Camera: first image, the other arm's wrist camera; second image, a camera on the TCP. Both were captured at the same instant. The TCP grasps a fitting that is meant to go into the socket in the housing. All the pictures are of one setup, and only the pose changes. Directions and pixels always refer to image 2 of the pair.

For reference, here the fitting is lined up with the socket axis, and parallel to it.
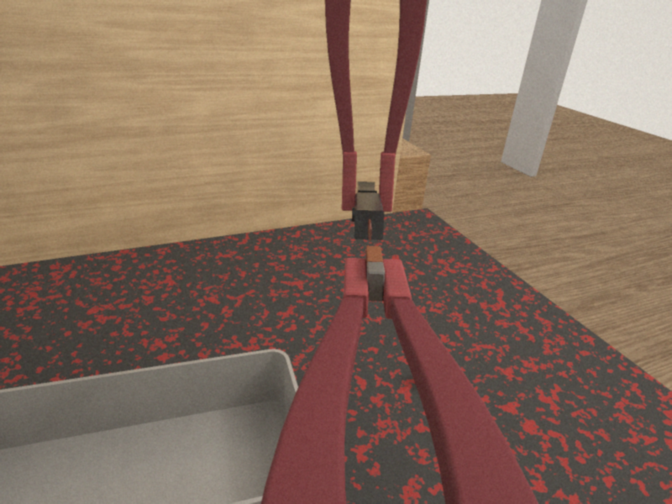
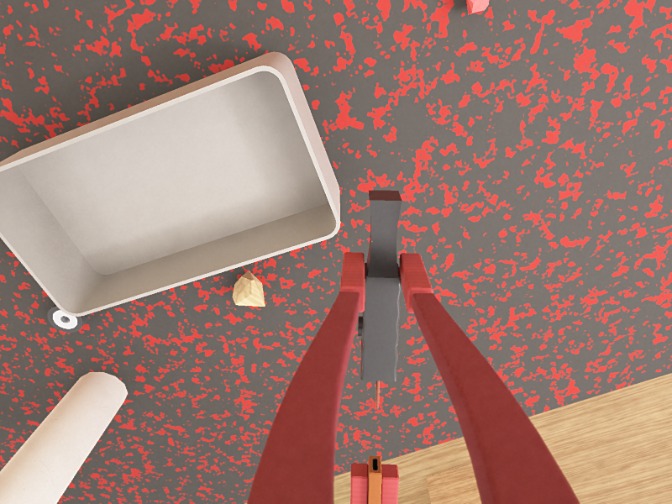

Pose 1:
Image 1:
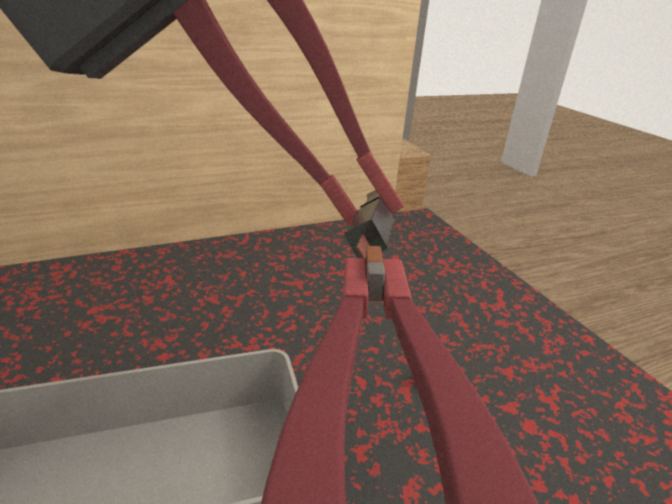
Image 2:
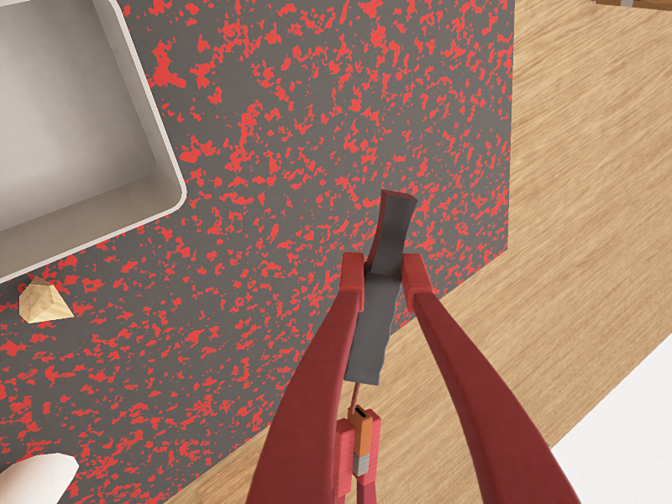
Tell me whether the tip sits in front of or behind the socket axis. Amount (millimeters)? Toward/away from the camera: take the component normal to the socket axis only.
in front, 3.1 mm
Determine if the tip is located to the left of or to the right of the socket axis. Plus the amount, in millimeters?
left, 2.9 mm
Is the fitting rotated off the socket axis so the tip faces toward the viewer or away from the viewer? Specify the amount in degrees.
toward, 5°

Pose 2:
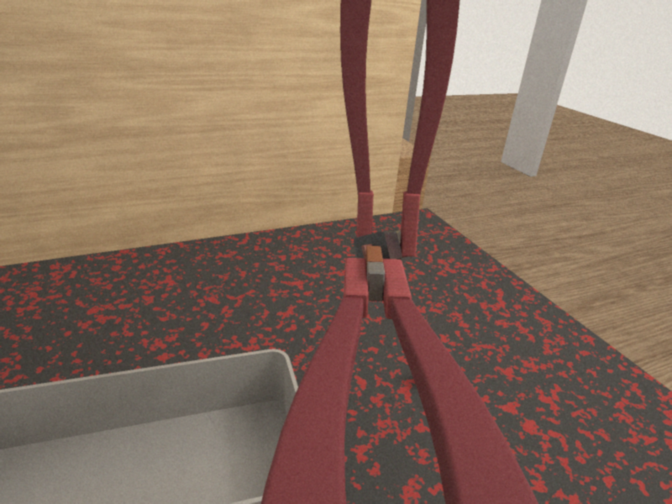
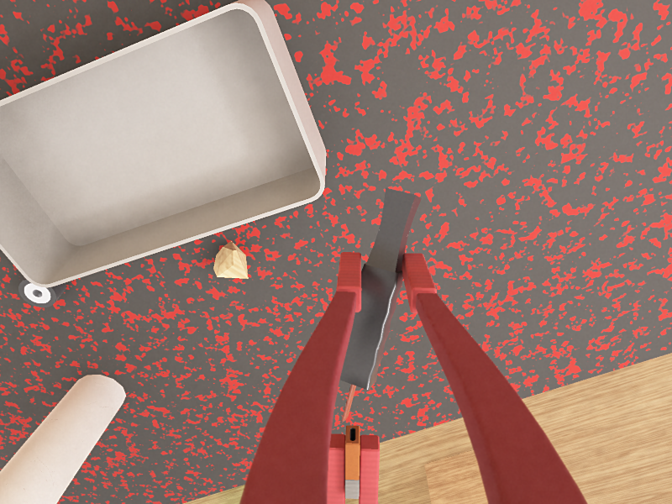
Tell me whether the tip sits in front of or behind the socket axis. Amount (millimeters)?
behind, 0.3 mm
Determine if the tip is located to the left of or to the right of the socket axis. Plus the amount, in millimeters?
left, 2.7 mm
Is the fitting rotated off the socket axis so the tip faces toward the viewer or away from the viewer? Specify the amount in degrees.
toward, 16°

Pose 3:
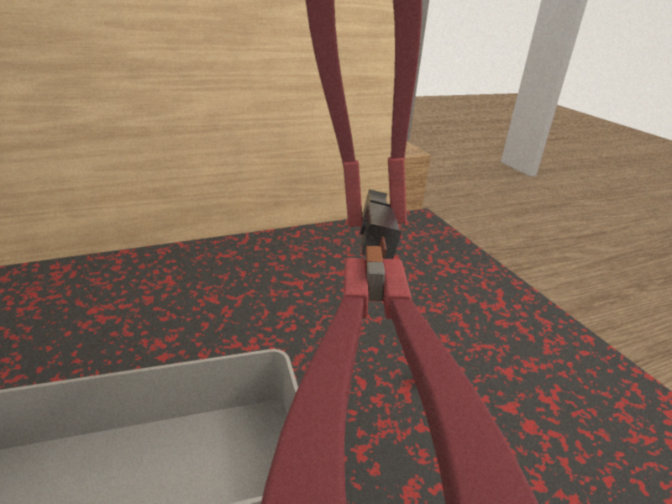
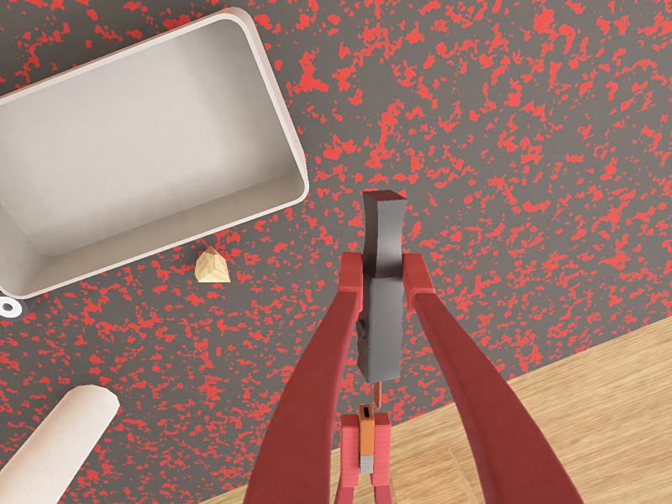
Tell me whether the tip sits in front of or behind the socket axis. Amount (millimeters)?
behind, 0.6 mm
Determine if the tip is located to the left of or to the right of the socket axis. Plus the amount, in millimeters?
right, 3.7 mm
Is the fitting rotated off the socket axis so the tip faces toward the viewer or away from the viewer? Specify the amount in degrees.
0°

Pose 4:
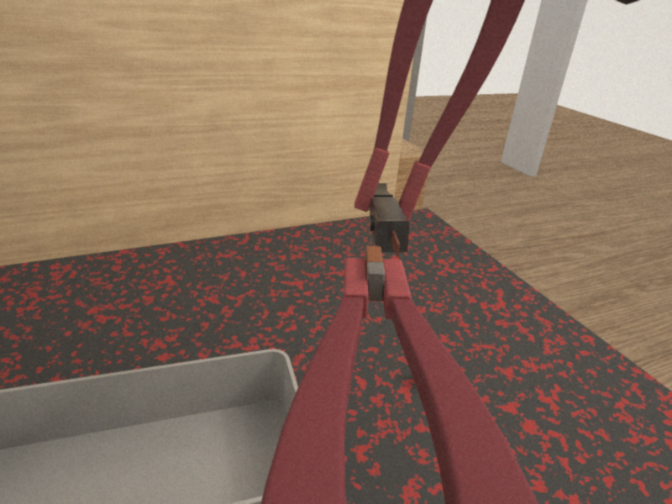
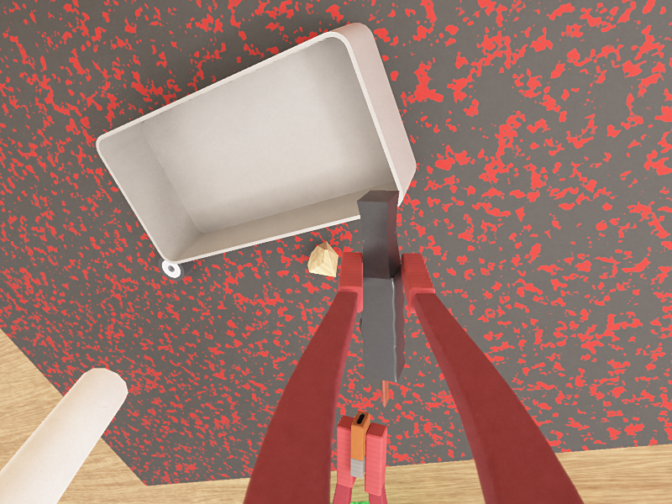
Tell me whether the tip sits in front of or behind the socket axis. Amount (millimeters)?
in front, 2.4 mm
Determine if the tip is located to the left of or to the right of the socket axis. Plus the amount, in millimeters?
right, 8.9 mm
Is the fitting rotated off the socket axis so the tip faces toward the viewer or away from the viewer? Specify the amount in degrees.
away, 1°
